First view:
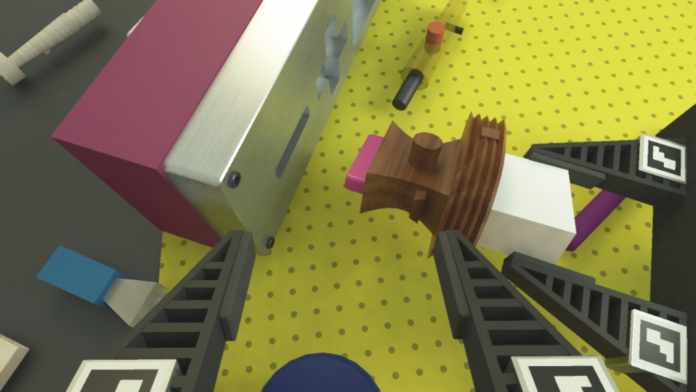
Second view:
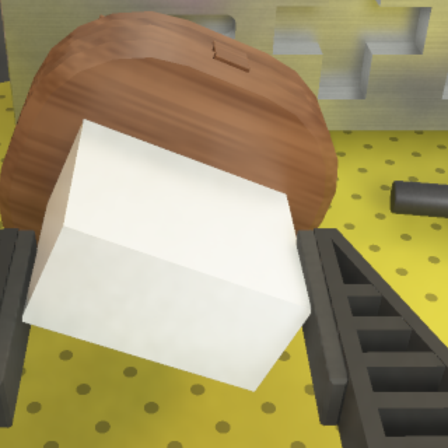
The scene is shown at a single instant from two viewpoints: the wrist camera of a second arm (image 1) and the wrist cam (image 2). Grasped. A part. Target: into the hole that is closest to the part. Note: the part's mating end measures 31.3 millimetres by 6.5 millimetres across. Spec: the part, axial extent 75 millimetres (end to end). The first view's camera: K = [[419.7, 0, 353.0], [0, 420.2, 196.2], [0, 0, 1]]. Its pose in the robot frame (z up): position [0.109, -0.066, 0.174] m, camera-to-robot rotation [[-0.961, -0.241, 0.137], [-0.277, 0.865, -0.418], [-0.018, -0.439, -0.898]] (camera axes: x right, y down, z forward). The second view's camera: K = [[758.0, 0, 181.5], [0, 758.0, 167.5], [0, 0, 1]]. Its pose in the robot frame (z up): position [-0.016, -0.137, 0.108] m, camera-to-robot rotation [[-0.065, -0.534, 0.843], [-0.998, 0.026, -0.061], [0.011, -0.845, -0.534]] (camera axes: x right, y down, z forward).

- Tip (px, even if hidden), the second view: (166, 72)
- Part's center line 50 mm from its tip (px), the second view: (166, 206)
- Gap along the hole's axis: 27 mm
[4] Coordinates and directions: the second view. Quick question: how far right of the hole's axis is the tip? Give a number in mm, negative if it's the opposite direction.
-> 0
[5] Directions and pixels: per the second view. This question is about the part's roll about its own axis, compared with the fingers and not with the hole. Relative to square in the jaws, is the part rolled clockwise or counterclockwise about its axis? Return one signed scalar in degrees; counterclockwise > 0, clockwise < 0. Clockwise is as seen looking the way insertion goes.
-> -23
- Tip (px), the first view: (357, 159)
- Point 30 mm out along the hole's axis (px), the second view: (168, 84)
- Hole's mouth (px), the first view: (293, 141)
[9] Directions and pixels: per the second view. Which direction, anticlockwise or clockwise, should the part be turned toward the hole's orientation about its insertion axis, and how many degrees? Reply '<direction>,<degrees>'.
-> anticlockwise,23
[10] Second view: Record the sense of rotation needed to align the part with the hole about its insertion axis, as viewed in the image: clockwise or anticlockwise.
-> anticlockwise
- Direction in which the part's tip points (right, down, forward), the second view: [-0.02, -0.53, 0.85]
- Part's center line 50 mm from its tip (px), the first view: (489, 196)
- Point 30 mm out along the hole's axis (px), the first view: (366, 162)
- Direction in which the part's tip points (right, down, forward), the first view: [-0.95, -0.28, 0.16]
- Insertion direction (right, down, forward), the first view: [-0.95, -0.28, 0.16]
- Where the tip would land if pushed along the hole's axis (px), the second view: (166, 25)
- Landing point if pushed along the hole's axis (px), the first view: (292, 141)
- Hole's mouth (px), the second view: (168, 30)
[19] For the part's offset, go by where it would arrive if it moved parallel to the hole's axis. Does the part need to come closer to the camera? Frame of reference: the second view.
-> No.
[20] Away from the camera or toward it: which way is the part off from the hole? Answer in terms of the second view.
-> toward
